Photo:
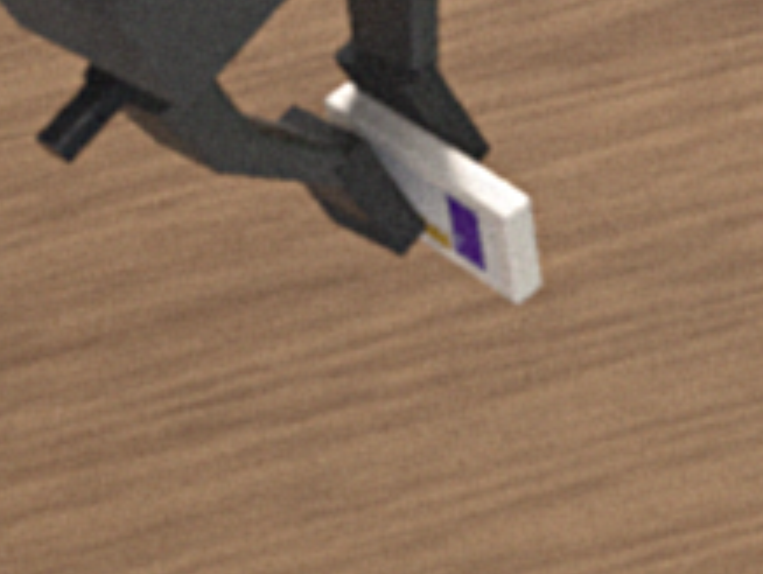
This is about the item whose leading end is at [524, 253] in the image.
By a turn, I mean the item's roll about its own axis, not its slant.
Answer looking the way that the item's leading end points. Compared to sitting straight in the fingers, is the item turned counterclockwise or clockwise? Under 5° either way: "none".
counterclockwise
